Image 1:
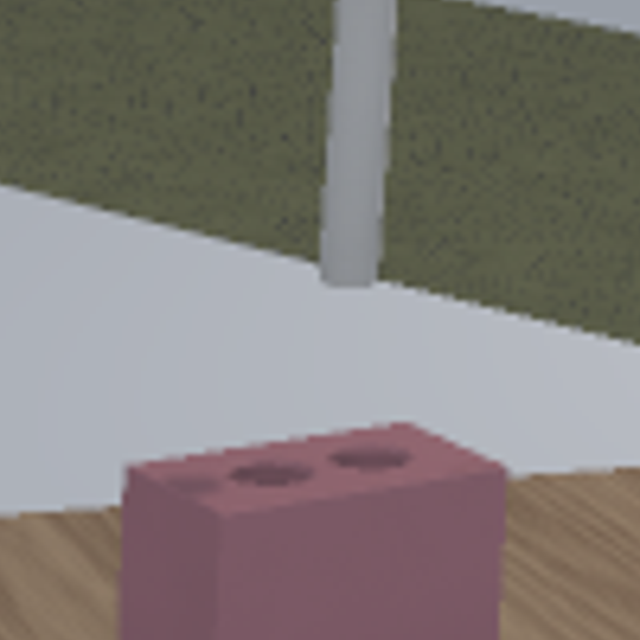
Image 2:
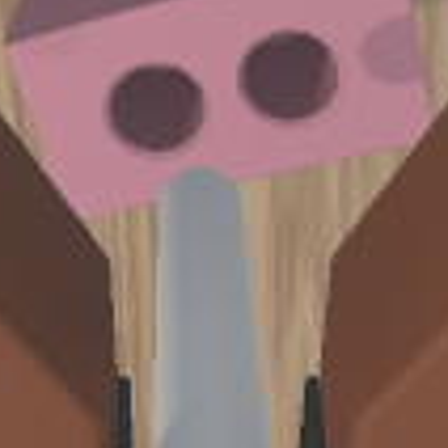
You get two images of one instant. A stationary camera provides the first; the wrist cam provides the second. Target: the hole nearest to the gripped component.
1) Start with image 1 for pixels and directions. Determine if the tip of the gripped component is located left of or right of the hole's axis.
Left
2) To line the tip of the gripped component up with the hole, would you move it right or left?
Right
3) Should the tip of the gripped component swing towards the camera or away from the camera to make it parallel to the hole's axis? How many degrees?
2.0° towards
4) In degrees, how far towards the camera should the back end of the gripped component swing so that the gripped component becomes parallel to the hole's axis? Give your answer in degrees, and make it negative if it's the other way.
-2.0
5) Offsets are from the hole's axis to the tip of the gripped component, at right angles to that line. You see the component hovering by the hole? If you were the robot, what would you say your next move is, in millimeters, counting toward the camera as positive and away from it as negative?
-1.7 mm
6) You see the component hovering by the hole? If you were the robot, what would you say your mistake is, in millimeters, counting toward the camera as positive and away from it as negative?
+1.7 mm
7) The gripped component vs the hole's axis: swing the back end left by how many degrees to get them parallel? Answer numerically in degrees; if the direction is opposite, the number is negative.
1.2
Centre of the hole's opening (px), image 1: (367, 455)
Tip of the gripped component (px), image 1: (347, 281)
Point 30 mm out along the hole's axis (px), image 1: (375, 281)
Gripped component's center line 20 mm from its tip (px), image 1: (356, 164)
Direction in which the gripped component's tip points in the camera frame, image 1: [-0.09, 0.98, 0.18]
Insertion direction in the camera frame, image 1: [-0.06, 0.99, 0.15]
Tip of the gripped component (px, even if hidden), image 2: (199, 200)
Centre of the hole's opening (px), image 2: (157, 111)
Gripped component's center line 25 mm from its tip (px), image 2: (204, 296)
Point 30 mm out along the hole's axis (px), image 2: (158, 200)
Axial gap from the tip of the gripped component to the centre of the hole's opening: 30.3 mm
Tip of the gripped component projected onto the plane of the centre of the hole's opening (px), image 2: (192, 110)
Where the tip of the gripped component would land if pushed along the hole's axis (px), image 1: (339, 457)
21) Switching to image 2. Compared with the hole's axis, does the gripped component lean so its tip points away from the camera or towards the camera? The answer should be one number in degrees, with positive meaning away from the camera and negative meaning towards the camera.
2.3
